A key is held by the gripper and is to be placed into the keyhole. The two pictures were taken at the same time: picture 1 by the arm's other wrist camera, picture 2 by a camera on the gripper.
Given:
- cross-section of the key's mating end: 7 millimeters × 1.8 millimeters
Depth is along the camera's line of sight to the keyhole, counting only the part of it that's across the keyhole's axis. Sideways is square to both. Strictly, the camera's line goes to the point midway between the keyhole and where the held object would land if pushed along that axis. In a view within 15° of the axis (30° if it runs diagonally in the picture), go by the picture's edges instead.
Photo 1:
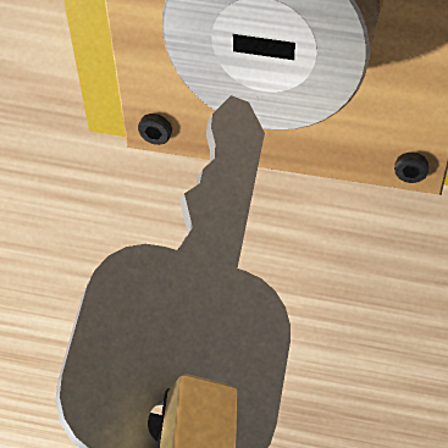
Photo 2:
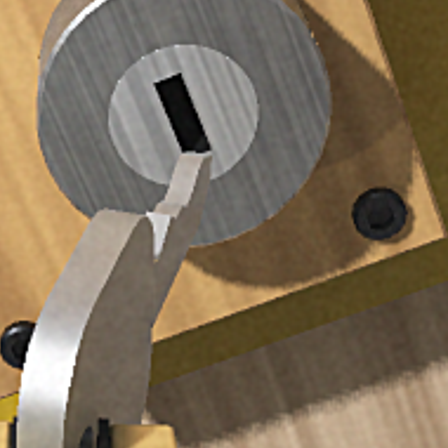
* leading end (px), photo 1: [237, 102]
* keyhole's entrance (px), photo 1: [264, 47]
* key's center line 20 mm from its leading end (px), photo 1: [200, 268]
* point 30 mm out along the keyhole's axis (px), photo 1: [200, 216]
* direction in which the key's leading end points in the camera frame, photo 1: [0.14, -0.91, 0.39]
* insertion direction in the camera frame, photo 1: [0.16, -0.72, 0.67]
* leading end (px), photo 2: [199, 164]
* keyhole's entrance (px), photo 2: [183, 116]
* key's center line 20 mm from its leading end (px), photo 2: [131, 307]
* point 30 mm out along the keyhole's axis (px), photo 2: [209, 267]
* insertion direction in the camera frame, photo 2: [0.04, -0.47, 0.88]
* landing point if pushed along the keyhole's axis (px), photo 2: [189, 109]
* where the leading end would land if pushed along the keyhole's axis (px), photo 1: [260, 41]
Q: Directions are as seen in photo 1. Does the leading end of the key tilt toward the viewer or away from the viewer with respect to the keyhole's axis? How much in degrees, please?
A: 18° toward
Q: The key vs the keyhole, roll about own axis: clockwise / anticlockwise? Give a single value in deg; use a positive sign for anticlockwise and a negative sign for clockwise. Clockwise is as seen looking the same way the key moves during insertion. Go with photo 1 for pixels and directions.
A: -24
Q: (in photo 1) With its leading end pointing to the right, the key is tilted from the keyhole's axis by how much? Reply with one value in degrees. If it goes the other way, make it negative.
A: -7
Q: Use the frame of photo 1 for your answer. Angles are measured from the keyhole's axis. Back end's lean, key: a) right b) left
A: a
